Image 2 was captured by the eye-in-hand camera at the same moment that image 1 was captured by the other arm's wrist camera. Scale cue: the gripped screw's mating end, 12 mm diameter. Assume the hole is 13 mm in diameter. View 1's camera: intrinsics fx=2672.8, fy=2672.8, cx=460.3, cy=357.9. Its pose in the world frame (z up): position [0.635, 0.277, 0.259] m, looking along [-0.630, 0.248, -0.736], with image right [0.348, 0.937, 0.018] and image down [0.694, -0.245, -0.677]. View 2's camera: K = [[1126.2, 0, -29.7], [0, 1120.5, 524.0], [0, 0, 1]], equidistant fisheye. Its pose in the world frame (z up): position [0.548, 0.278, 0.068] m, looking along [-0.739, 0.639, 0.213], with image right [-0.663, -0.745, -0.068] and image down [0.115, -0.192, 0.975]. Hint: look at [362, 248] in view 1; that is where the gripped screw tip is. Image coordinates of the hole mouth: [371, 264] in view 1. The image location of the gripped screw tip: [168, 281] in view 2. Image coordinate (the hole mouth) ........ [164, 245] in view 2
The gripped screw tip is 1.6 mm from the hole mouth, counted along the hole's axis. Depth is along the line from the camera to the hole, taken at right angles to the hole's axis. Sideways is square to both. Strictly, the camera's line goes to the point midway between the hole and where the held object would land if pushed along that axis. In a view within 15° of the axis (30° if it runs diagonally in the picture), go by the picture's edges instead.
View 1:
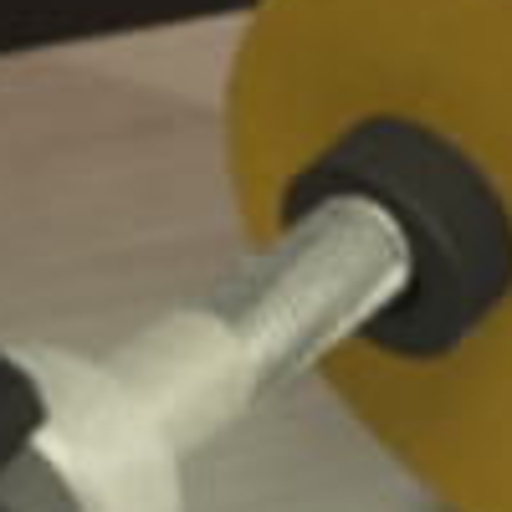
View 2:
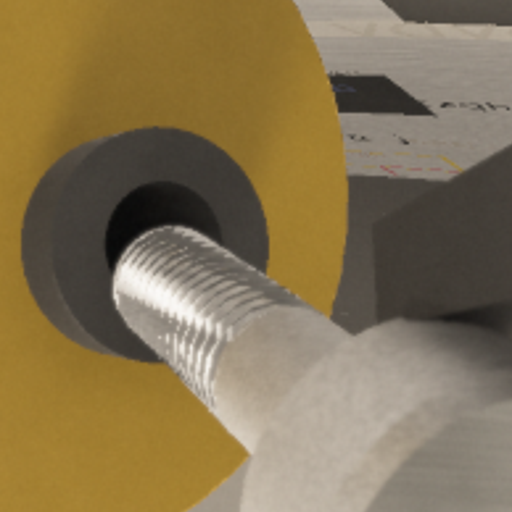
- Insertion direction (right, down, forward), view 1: [0.60, -0.58, 0.55]

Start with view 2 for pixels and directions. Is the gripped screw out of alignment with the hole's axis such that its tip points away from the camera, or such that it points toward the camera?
Away

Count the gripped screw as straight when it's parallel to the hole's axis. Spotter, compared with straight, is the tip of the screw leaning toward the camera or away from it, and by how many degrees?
Away from the camera, 6°
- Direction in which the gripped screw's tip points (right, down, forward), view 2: [-0.16, -0.46, 0.87]
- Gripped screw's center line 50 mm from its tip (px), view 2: [427, 506]
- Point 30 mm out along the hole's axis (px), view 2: [330, 245]
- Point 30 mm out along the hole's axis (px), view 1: [180, 440]
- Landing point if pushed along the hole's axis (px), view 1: [371, 239]
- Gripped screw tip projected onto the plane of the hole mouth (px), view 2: [161, 281]

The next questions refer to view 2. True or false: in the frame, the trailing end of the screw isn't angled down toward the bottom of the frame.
False

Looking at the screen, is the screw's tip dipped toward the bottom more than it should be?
No
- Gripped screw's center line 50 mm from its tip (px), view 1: [55, 476]

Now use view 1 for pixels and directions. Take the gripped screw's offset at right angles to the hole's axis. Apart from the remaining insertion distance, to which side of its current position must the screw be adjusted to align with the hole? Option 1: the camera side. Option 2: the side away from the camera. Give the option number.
2

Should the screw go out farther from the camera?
Yes
